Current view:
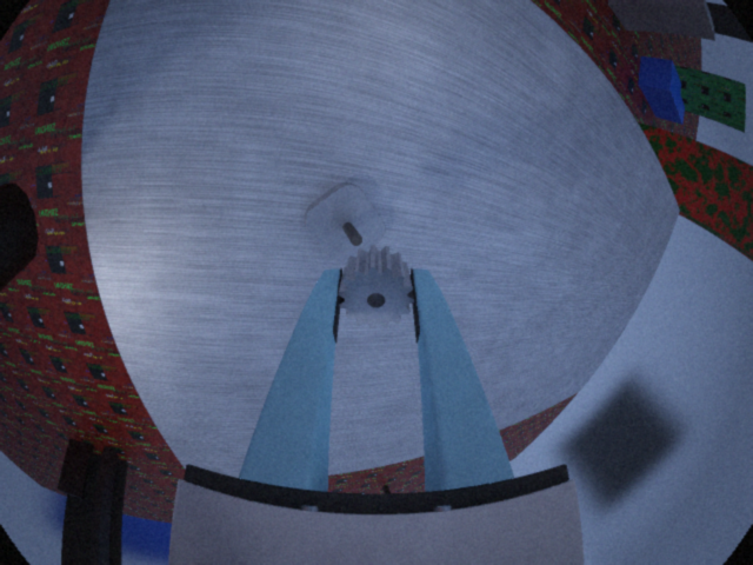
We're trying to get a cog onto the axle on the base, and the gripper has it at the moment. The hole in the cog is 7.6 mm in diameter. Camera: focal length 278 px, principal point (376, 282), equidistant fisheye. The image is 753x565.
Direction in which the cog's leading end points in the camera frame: [0.00, -0.53, 0.85]

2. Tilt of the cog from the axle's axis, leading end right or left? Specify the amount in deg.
Right, 18°
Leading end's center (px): (376, 274)
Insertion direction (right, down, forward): [-0.31, -0.50, 0.80]
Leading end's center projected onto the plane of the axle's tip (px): (357, 245)
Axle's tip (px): (356, 240)

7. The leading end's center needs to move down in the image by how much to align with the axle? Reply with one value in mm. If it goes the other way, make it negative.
-3

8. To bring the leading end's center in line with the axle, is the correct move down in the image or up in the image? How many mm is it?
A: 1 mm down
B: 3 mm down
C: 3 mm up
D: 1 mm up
C
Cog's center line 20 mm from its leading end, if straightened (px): (391, 297)
